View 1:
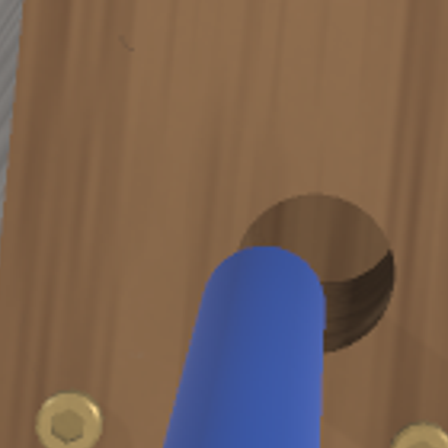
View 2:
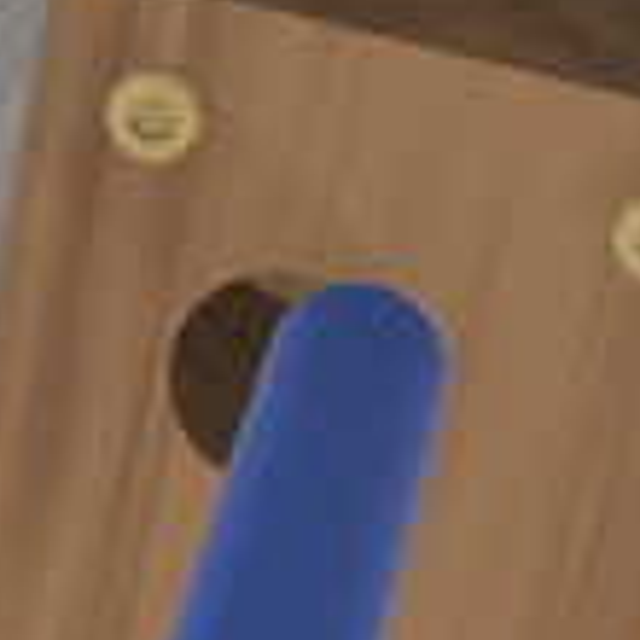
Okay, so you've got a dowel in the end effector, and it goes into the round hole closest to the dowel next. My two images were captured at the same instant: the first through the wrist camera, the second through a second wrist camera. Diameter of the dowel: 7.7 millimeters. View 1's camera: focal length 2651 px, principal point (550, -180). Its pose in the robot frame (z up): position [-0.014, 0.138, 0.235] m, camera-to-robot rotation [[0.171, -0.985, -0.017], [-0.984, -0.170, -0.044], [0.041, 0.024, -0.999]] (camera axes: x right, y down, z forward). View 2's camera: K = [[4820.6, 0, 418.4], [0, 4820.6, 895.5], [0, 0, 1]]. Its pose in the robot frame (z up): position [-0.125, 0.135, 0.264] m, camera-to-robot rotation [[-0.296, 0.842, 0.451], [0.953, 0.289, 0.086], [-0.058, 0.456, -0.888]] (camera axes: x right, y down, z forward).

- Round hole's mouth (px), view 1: (314, 274)
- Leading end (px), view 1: (263, 306)
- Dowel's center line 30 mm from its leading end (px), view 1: (245, 428)
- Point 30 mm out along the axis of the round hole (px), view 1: (286, 386)
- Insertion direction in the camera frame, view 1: [-0.04, -0.02, 1.00]
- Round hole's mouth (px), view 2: (283, 381)
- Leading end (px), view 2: (356, 366)
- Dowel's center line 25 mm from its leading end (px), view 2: (288, 593)
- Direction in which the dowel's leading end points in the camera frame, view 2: [0.09, -0.45, 0.89]
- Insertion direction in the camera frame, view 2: [0.06, -0.46, 0.89]
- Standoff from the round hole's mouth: 1 mm
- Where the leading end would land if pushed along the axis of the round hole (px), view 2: (359, 354)
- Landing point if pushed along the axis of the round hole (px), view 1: (264, 302)
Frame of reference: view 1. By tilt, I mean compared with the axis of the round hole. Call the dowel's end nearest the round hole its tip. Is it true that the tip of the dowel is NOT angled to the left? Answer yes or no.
no
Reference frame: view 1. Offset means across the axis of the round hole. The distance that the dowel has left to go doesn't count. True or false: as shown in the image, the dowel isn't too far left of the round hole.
False
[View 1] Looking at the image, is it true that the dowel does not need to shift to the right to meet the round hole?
No
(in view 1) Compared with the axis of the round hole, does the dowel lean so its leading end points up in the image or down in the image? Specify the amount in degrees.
0 degrees
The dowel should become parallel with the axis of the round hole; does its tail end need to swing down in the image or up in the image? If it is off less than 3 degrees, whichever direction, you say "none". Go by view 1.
none
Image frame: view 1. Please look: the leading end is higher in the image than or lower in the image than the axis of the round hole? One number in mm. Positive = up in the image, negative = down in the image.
-2
